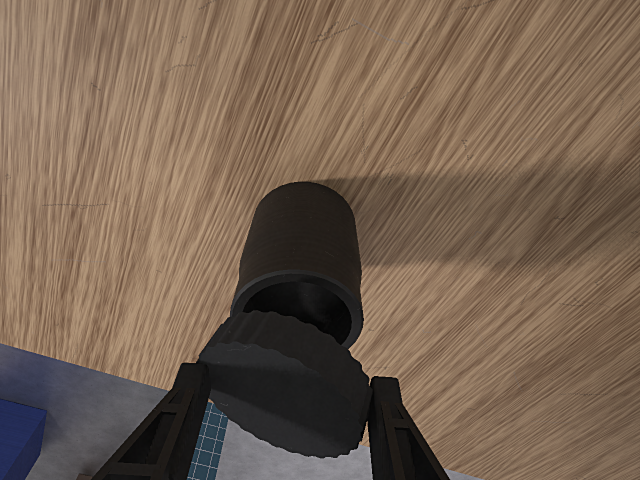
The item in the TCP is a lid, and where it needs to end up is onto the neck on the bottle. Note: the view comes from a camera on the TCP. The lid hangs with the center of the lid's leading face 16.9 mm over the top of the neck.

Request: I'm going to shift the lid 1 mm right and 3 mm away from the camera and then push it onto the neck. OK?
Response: Not yet. That move goes the wrong way. Swing the lid's back end 18° right and 4° toward the camera, pivoting on its leading end. Move the lid 1 mm right and 3 mm toward the camera. Then slide it straight on.
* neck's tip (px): (296,323)
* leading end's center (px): (289,372)
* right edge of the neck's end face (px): (360,328)
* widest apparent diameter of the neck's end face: 129 px
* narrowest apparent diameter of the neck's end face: 91 px
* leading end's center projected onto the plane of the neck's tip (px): (293,329)
